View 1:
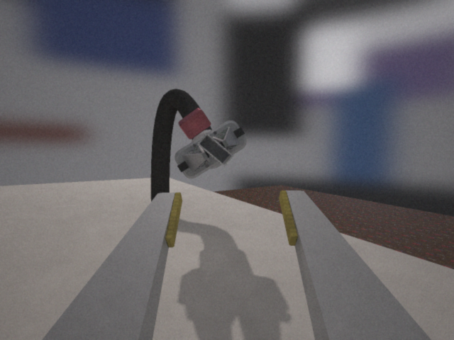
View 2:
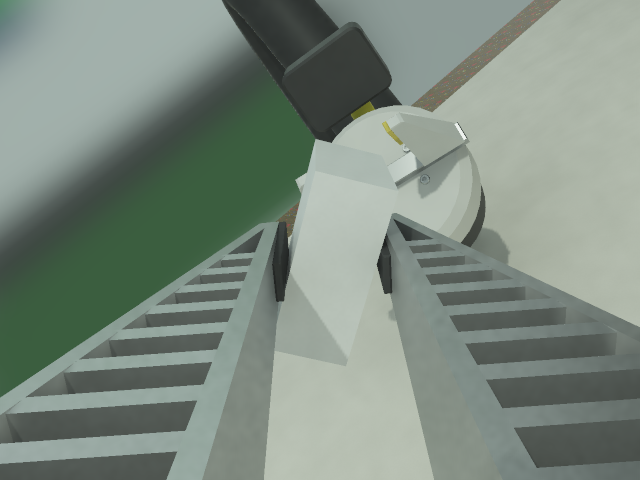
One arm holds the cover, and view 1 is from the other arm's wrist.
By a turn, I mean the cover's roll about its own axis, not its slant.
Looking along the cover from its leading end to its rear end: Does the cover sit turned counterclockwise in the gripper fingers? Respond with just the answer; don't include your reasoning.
Yes
